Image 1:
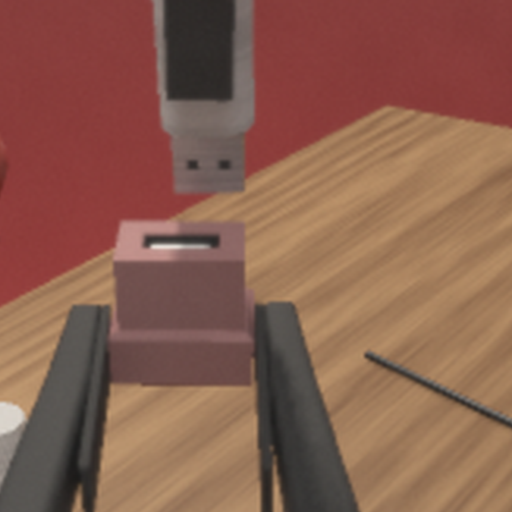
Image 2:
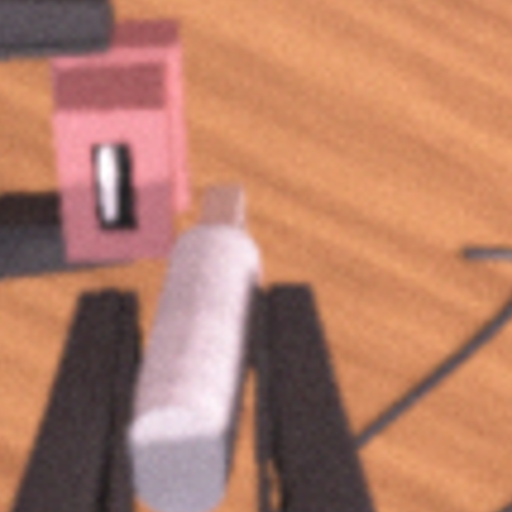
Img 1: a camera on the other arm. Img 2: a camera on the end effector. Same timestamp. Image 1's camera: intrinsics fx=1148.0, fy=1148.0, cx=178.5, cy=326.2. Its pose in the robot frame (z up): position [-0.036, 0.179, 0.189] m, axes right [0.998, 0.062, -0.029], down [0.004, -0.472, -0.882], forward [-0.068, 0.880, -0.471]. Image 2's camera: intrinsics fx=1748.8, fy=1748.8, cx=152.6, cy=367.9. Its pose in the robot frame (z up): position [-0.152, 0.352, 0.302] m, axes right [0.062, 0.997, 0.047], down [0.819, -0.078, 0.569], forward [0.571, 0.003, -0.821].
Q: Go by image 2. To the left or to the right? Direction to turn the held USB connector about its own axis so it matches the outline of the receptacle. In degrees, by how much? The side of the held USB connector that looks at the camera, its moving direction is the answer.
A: 0.0 deg
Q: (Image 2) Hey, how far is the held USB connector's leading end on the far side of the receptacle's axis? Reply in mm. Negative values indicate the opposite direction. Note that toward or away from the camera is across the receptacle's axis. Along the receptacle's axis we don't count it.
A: 3
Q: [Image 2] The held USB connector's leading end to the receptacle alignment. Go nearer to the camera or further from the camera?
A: Nearer
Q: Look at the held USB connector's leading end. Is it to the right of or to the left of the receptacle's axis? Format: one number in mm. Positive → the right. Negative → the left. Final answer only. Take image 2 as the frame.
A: 14
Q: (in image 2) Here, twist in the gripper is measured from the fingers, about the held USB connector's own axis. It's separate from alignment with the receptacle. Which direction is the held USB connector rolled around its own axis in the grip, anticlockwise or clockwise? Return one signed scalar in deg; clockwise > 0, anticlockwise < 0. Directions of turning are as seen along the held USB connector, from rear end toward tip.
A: 0.0
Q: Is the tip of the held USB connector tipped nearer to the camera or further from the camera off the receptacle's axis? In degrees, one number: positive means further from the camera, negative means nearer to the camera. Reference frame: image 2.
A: 0.3
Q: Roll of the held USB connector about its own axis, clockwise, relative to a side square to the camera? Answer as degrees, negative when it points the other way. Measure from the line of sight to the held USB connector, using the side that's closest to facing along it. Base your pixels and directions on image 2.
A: -12.3
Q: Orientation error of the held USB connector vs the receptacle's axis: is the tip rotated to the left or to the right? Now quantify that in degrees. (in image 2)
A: Right, 6.2 deg
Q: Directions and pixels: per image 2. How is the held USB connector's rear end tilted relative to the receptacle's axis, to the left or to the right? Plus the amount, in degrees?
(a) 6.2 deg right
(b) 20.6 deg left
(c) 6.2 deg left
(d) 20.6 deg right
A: c
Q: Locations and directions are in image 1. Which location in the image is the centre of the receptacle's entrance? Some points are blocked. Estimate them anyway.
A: [181, 240]
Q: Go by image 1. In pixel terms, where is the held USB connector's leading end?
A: [210, 186]
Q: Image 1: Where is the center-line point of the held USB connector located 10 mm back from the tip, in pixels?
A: [208, 135]
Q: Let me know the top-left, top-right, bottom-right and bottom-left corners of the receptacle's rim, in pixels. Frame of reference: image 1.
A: [143, 233], [220, 233], [219, 248], [141, 248]
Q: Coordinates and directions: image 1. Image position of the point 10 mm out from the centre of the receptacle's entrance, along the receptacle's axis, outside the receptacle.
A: [179, 184]
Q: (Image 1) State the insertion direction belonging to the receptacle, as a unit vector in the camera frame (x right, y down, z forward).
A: [0.03, 0.84, 0.54]
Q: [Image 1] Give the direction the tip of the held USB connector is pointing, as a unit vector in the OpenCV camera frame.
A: [0.05, 0.78, 0.62]
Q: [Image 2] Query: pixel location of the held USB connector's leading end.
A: [227, 226]
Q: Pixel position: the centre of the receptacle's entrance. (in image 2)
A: [114, 187]
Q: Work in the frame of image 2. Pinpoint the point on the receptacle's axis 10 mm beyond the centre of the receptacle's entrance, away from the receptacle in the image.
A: [110, 229]
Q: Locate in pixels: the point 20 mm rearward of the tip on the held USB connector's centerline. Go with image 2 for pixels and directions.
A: [208, 314]
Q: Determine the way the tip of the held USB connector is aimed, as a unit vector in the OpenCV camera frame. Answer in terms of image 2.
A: [0.14, -0.56, 0.81]
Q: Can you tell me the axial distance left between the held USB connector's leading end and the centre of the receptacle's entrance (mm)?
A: 3 mm
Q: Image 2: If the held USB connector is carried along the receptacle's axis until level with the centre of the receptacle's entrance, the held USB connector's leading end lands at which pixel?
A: [227, 214]
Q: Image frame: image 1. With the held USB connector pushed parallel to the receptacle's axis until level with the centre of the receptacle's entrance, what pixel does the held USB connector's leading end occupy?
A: [210, 203]
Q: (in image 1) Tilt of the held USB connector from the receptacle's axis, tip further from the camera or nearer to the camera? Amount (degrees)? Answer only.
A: Further, 6.0 deg
